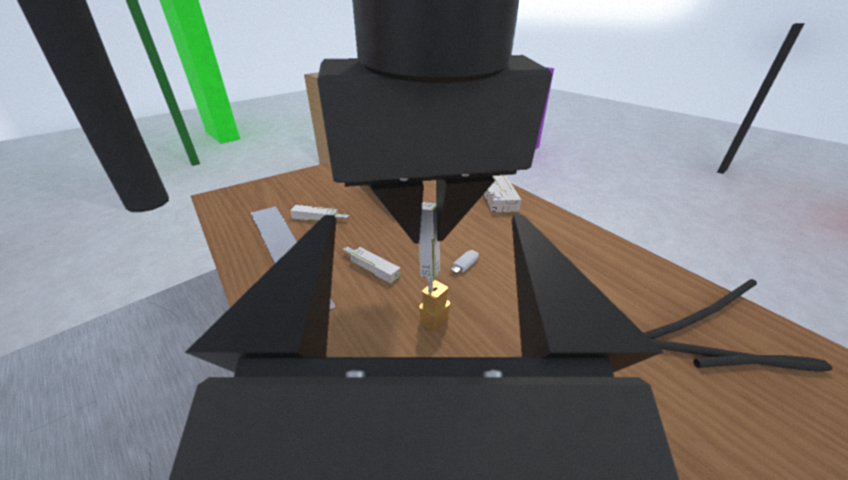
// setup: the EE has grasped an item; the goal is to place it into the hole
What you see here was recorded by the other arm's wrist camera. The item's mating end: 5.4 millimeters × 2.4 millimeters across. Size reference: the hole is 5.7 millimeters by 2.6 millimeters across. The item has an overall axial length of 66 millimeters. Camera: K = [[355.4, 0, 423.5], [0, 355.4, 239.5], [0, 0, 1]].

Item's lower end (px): (431, 290)
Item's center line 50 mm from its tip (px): (428, 228)

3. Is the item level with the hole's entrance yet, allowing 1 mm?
Yes
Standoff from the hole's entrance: 0.6 mm
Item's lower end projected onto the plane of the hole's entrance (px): (431, 291)

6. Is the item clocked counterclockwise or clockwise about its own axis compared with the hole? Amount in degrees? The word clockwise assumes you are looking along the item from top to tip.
Hard to tell from this view: somewhere between 14° clockwise and 32° counterclockwise. A closer look or another angle would help.

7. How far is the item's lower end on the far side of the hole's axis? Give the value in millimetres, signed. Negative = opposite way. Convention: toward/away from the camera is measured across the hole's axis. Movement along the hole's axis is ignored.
-2.4

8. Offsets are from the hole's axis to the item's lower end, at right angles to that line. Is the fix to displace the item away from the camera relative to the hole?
Yes

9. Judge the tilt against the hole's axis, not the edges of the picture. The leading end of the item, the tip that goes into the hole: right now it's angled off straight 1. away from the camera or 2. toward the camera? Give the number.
2

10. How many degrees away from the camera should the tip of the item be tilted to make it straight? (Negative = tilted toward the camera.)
9°
